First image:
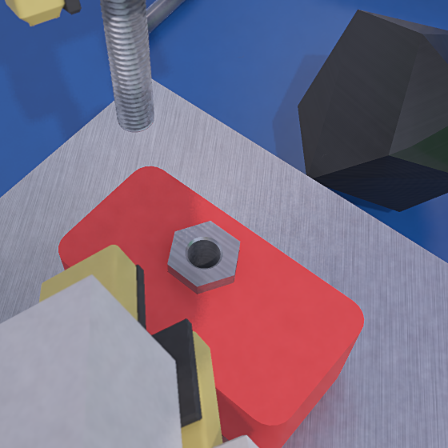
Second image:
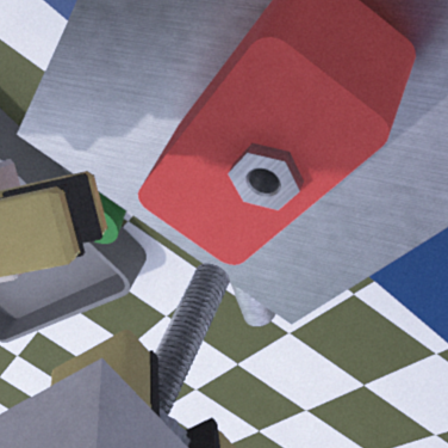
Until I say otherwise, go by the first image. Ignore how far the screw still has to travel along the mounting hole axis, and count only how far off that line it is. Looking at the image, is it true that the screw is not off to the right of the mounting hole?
Yes
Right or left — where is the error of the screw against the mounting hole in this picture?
Left
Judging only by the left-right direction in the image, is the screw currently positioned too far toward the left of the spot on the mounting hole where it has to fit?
Yes
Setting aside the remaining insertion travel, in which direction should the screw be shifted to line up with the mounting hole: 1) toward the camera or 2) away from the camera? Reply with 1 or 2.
1
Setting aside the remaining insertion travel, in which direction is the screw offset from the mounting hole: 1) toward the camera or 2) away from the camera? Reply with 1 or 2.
2
